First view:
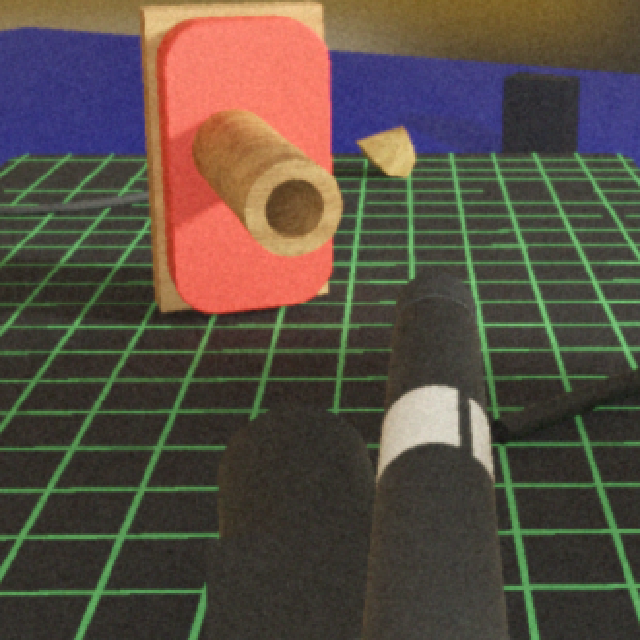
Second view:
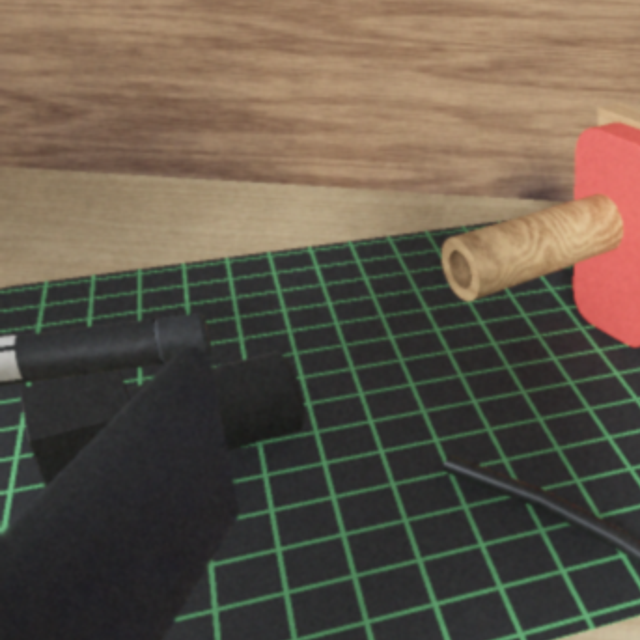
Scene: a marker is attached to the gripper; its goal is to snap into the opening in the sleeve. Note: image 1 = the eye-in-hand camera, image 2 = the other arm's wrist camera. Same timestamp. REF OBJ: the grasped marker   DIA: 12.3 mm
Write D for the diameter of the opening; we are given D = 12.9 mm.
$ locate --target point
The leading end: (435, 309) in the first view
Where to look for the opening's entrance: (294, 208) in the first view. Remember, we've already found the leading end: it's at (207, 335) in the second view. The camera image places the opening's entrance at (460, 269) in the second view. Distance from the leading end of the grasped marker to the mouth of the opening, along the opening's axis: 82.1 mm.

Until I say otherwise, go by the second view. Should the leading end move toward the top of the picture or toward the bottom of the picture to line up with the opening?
Down

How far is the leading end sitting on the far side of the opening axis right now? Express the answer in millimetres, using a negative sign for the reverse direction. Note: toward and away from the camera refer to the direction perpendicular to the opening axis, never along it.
-2.9

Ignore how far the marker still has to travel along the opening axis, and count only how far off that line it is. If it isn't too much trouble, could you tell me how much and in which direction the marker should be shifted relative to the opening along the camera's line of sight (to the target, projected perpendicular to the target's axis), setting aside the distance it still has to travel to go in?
2.9 mm away from the camera

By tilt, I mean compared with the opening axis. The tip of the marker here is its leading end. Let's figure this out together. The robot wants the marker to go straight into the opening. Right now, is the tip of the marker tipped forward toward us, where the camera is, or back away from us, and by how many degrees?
Forward toward us, 18 degrees.

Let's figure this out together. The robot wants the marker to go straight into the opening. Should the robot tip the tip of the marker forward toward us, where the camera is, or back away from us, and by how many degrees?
Back away from us, 18 degrees.

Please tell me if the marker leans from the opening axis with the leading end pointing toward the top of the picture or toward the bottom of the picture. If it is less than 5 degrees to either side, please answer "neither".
Down

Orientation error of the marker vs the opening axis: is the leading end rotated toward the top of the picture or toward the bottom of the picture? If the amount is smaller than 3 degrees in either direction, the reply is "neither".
Down
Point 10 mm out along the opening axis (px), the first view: (307, 221)
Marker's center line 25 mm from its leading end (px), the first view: (435, 371)
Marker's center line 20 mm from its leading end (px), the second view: (127, 345)
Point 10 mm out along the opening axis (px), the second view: (434, 278)
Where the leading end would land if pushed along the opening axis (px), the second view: (459, 254)
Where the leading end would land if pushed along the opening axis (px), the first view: (295, 184)

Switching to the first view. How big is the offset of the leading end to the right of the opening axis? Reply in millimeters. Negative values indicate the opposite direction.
0.4
